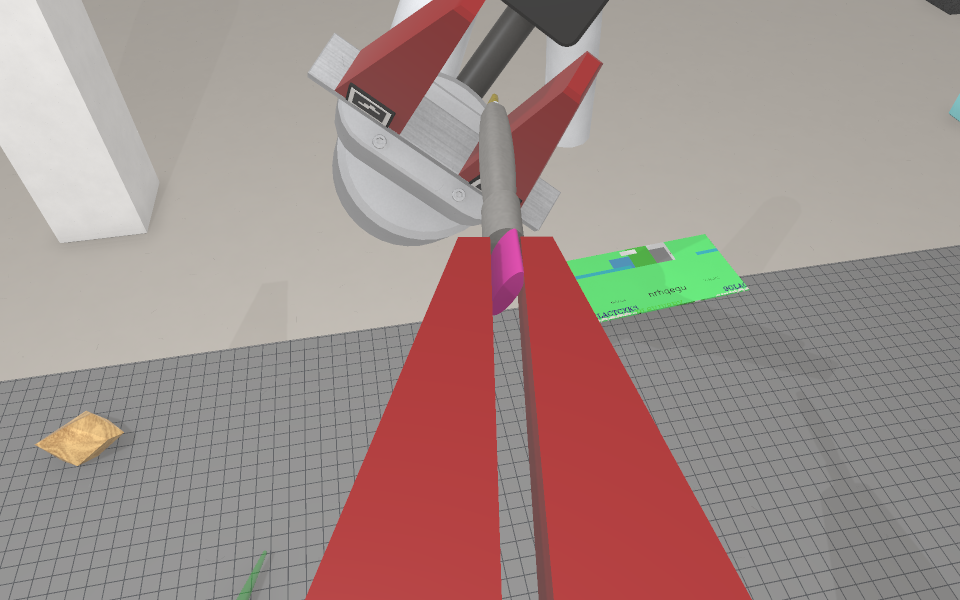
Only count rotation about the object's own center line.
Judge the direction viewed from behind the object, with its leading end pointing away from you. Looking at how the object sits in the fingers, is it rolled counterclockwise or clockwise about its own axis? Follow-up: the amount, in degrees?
26.7° clockwise

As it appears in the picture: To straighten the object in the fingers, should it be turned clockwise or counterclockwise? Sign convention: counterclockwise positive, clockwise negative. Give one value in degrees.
26.7

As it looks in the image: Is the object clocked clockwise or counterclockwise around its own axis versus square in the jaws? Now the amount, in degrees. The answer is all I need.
26.7° clockwise

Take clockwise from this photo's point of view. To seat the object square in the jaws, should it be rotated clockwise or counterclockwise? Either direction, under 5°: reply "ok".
counterclockwise
